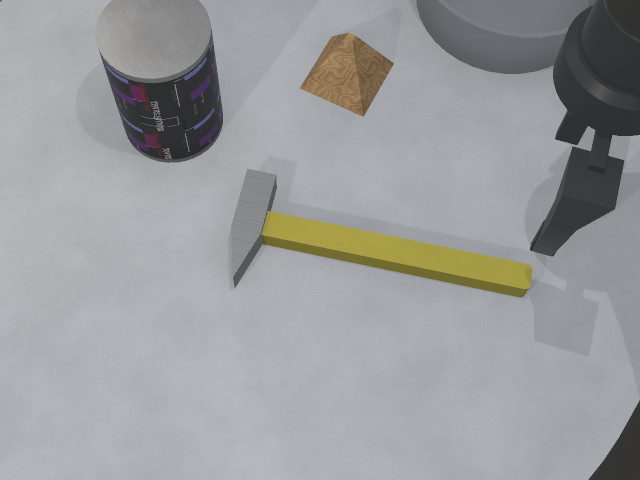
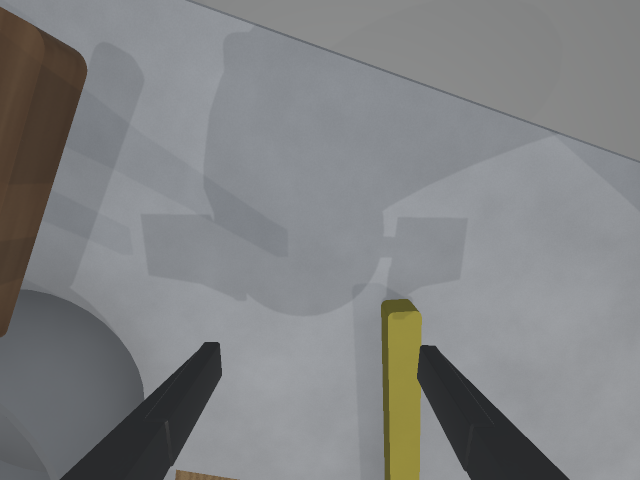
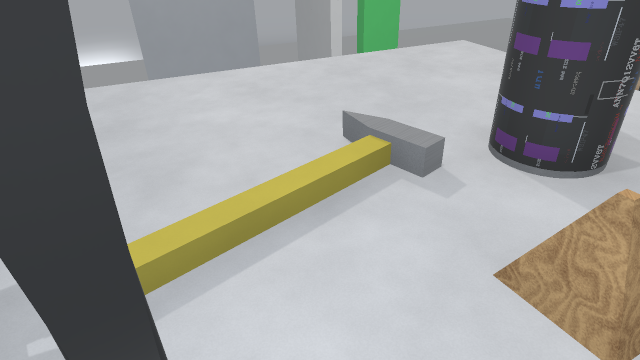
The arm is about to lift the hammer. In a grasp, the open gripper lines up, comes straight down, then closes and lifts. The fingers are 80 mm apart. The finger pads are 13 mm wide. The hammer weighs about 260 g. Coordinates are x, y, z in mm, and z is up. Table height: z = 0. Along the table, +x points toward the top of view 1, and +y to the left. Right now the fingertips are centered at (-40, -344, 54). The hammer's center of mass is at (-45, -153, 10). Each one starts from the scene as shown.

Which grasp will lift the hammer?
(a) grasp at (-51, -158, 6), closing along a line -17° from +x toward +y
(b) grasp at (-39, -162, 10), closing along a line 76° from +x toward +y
(a)

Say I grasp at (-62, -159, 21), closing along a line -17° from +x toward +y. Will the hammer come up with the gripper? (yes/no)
no

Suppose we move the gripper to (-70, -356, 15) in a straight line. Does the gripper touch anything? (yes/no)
no
